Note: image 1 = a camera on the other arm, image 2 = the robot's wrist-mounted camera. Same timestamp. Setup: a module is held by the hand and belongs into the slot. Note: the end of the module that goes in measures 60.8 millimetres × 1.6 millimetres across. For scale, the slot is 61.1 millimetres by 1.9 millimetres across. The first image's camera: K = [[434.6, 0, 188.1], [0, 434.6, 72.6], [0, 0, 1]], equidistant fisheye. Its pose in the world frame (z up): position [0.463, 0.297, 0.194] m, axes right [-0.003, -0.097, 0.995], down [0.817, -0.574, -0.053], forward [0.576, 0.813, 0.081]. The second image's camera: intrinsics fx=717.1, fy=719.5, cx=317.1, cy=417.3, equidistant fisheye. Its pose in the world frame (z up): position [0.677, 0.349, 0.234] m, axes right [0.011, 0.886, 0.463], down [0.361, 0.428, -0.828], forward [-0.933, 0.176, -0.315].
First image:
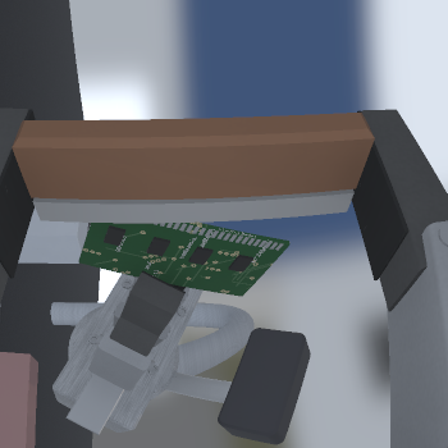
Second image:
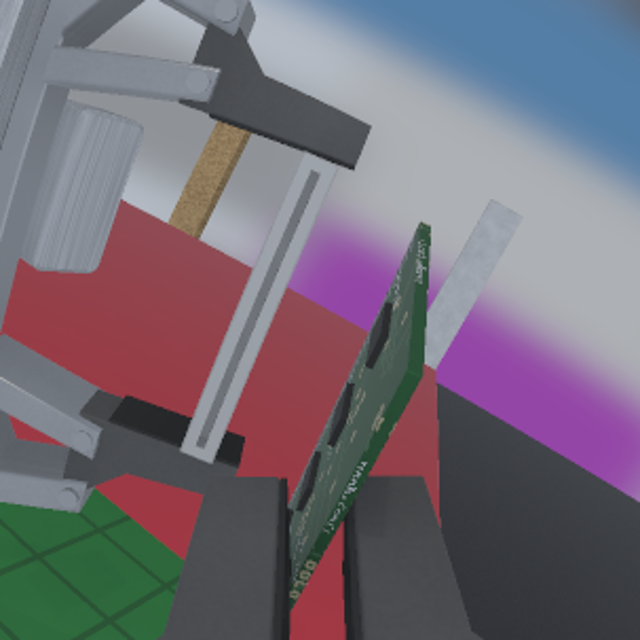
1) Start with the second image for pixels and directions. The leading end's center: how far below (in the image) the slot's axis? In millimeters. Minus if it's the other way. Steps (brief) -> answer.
Leading end at (348, 387), slot at (253, 315)
Gap along the axis ≈ 30.5 mm
Pushed straight in, it lands at (341, 339)
Its miss has a component of 24.5 px down in the image
Scale that way ≈ 4.95 px/mm
Offset = 24.5 / 4.95 = 4.9 mm
Answer: +4.9
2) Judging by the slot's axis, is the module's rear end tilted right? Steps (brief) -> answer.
Leading end at (348, 387)
30 mm back along its center line: (318, 527)
If it were straight, that would be at (359, 466)
The difference has a component of 39.4 px left
At about 8.19 px/mm, that's 39.4 / 8.19 = 4.8 mm
Its rear end leans asin(4.8 / 30) = 9° that way, so its leading end points right
Answer: no
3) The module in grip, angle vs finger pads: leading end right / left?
right
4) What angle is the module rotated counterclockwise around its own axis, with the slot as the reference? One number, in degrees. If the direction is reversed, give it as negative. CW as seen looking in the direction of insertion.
+3
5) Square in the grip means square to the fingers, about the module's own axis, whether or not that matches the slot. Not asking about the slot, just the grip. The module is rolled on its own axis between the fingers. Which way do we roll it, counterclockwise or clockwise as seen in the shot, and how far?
Counterclockwise, 19°
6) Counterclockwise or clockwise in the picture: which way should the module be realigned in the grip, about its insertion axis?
counterclockwise
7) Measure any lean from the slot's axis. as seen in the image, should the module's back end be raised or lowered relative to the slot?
it should be raised.
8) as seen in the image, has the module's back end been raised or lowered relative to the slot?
it's been lowered.
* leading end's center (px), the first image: (199, 224)
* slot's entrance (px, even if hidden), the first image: (194, 209)
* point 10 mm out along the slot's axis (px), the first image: (194, 235)
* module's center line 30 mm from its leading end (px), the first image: (168, 272)
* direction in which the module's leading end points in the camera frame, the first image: [0.34, -0.79, -0.51]
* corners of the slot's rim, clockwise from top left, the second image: (309, 173), (319, 177), (205, 446), (196, 443)
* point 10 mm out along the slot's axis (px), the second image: (249, 327)
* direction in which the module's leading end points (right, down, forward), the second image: [0.15, -0.61, 0.77]
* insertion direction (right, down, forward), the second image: [-0.01, -0.35, 0.94]
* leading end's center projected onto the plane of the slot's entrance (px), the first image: (201, 151)
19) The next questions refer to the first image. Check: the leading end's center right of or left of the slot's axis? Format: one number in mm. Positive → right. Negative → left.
+1.4
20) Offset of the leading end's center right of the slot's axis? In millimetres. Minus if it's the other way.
+1.4
